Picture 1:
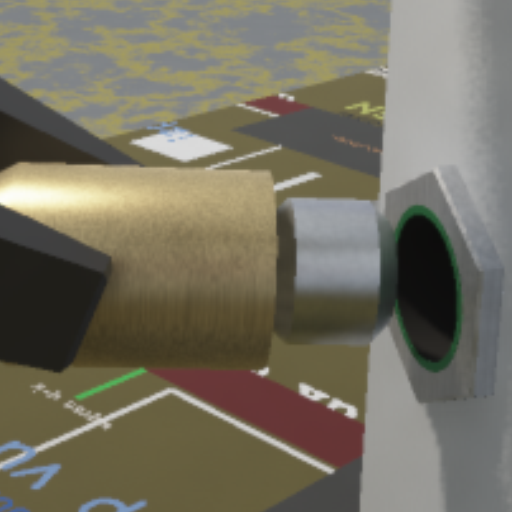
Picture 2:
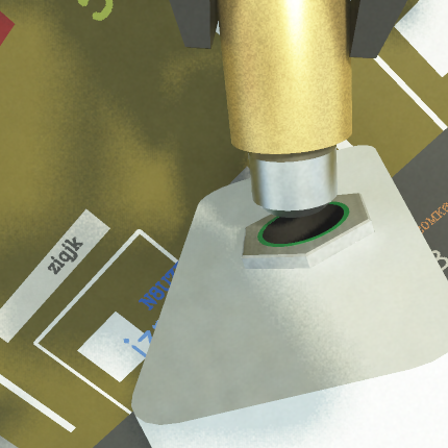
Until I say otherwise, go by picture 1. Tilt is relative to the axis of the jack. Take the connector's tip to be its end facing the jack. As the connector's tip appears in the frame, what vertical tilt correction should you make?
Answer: Tip tilted up

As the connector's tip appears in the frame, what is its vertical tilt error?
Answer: Tip tilted down

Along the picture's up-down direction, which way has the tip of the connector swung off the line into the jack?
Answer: Downward

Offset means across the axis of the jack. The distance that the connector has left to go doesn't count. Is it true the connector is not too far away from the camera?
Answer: Yes

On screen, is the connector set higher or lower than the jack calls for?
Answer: higher

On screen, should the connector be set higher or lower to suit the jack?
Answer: lower

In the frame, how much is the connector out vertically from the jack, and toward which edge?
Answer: 2.1 mm, toward the top edge

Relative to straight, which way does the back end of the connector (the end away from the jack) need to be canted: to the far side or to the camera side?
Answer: Camera side
